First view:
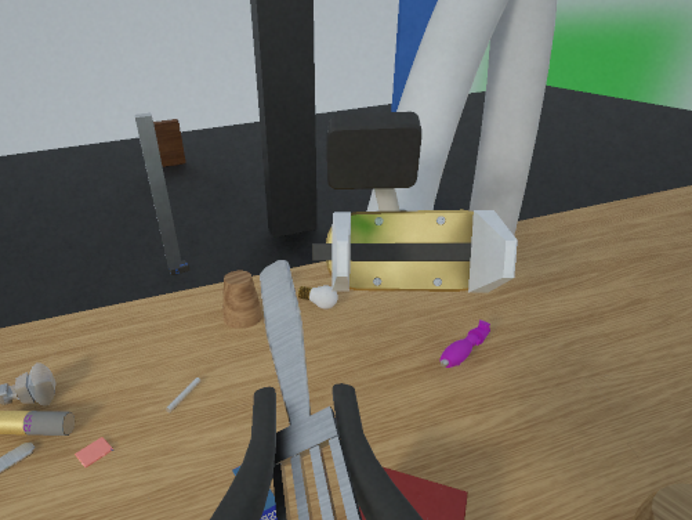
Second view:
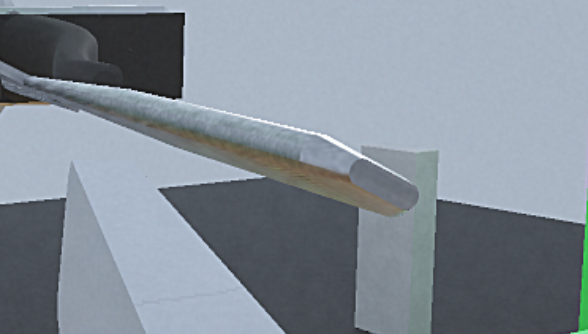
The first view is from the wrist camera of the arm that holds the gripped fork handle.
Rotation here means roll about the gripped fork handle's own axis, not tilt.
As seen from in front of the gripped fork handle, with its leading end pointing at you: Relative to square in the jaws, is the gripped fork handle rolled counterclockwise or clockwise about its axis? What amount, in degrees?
27 degrees clockwise
